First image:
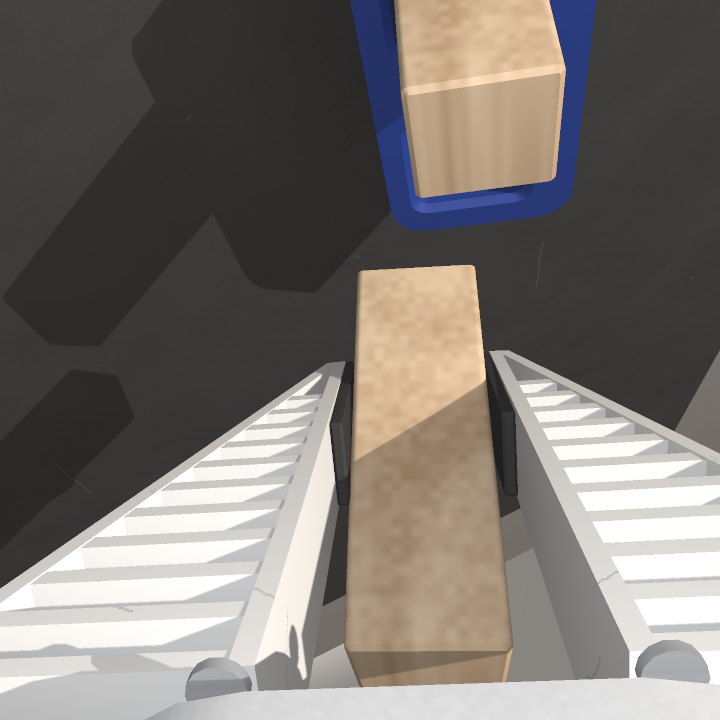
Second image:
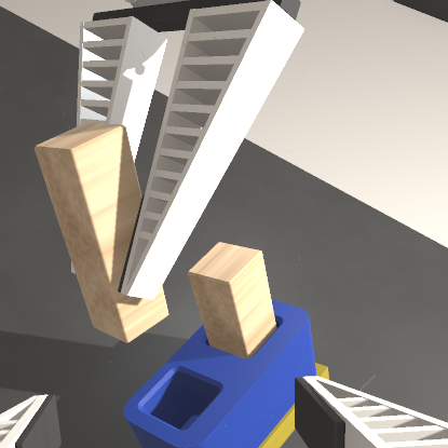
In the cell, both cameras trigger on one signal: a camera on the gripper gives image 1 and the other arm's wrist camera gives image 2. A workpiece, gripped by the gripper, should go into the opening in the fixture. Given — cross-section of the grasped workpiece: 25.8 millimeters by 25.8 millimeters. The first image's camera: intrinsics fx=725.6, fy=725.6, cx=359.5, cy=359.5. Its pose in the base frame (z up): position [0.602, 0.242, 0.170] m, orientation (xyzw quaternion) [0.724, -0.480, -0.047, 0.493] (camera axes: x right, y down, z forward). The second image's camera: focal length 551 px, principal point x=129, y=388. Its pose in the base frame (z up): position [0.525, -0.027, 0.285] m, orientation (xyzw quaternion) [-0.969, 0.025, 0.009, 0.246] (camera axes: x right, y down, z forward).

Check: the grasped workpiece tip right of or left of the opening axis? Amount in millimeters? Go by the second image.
7.7 mm left
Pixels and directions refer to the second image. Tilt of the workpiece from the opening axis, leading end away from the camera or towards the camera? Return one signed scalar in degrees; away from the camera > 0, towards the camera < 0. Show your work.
Leading end at x=130, y=322
50 mm back along its center line: x=101, y=217
If it were straight, that would be at x=90, y=227
The difference has a component of 5.7 px away from the camera
At about 1.16 px/mm, that's 5.7 / 1.16 = 4.9 mm
Its rear end leans asin(4.9 / 50) = 6° that way, so its leading end points towards the camera
Final answer: -6
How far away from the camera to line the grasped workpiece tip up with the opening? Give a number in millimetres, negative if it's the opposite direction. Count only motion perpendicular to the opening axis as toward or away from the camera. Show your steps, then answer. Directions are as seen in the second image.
The second image: leading end at x=130, y=322, opening at x=179, y=396
The first image: leading end at x=418, y=304, opening at x=469, y=164
Let g be the gap along the axis, d the offset away from the second image's camera, and s the offset to the right in the second image
s ≈ -7.7 mm
In the second image it looks 39.6 mm out along the axis: 0.7 g + 0.71 d + 0.01 s = 39.6
In the first image it looks 29.1 mm out along the axis: 0.72 g - 0.41 d - 0.56 s = 29.1
Solving: g = 42.4 mm, d = 14.1 mm
Final answer: -14.1
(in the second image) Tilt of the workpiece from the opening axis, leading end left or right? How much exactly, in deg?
6° left
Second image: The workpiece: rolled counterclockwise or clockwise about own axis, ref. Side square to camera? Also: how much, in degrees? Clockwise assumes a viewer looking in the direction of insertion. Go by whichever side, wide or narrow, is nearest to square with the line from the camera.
32° counterclockwise
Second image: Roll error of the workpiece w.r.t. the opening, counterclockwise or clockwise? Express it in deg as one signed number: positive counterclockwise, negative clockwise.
-4
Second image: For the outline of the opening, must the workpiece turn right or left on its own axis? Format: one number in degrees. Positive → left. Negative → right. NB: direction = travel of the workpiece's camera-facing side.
-4
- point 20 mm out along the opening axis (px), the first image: x=477, y=224
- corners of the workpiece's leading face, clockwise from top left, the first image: x=361, y=270, x=470, y=264, x=469, y=334, x=371, y=339
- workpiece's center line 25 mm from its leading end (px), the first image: x=420, y=391
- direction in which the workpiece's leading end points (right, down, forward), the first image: [0.03, -0.79, 0.61]
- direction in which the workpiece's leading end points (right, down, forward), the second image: [0.24, 0.76, 0.60]
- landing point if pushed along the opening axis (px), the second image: x=157, y=384
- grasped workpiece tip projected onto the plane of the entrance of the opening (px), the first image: x=408, y=170
